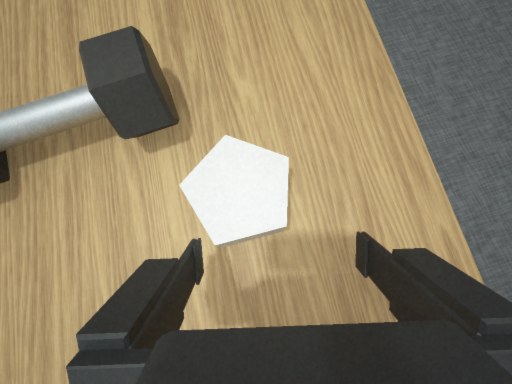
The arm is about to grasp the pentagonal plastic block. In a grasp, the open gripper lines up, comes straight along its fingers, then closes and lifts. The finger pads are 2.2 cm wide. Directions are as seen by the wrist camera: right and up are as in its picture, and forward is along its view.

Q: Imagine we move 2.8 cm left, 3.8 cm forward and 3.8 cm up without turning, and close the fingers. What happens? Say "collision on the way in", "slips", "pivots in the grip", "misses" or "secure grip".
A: secure grip

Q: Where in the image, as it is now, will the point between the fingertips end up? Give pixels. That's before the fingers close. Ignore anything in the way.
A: (235, 187)
